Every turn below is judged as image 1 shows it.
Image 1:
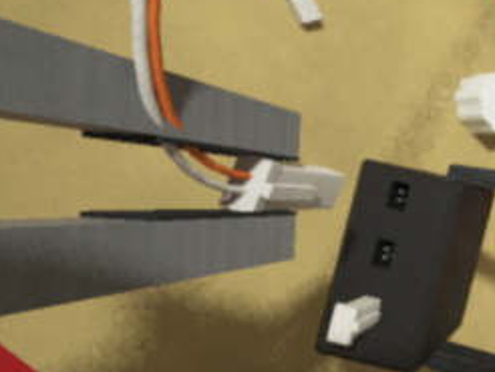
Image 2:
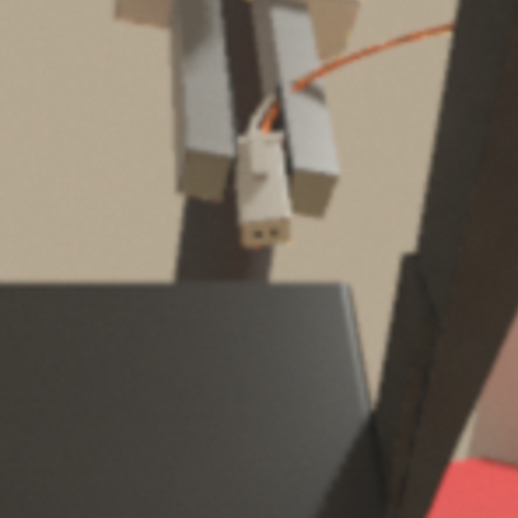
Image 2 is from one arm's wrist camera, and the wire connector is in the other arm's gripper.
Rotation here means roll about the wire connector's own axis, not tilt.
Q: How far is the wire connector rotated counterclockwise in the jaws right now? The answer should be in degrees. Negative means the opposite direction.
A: -19
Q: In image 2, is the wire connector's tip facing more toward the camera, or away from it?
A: toward
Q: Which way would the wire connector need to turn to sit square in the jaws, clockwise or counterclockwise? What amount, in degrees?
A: counterclockwise, 19°
